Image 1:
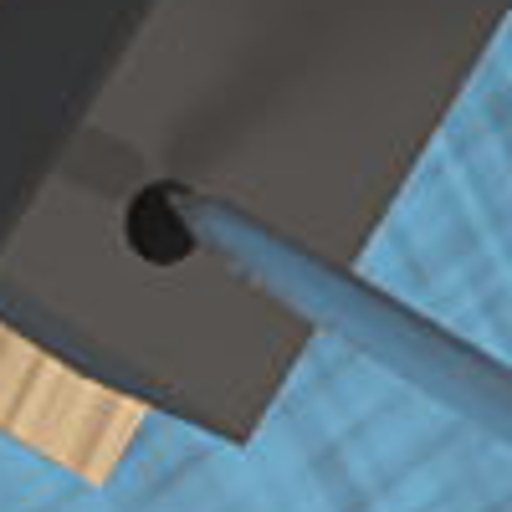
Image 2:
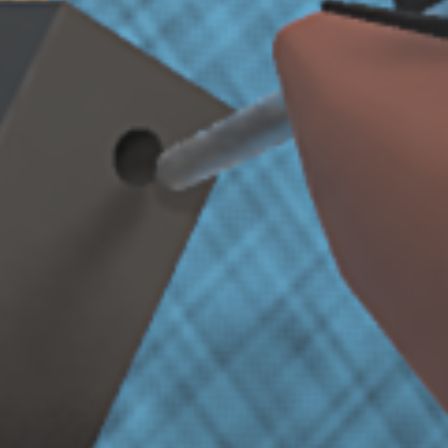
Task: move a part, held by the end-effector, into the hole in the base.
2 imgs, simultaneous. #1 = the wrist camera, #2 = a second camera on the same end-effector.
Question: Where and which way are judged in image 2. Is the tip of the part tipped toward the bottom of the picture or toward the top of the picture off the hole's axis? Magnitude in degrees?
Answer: down, 12 degrees
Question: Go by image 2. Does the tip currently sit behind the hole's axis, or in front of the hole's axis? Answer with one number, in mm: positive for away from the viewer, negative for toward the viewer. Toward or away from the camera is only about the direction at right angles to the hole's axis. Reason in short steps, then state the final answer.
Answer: Image 2: tip at (157, 178), hole at (138, 157)
Image 1: tip at (170, 196), hole at (164, 222)
Let g be the gap along the axis, d the offset away from image 2's camera, and s the offset downward in image 2
s ≈ 1.5 mm
In image 2 it looks 1.8 mm out along the axis: 0.52 g + 0.86 d - 0.01 s = 1.8
In image 1 it looks -0.1 mm out along the axis: 0.44 g - 0.9 d + 0.01 s = -0.1
Solving: g = 1.8 mm, d = 1.0 mm
So: 1.0
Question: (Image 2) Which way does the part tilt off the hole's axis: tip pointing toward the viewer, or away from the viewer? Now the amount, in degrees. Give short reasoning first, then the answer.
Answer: Tip at (157, 178)
20 mm back along its center line: (240, 137)
If it were straight, that would be at (299, 206)
The difference has a component of 59.7 px toward the viewer
At about 11.32 px/mm, that's 59.7 / 11.32 = 5.3 mm
Its back end leans asin(5.3 / 20) = 15° that way, so its tip points away from the viewer
So: away, 15 degrees
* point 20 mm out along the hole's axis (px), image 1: (332, 265)
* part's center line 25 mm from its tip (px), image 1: (461, 376)
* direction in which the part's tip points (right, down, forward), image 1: [-0.56, -0.41, 0.72]
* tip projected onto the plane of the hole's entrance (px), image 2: (145, 176)
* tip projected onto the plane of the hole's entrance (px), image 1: (156, 193)
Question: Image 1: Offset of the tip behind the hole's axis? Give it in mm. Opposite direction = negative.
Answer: -1.0
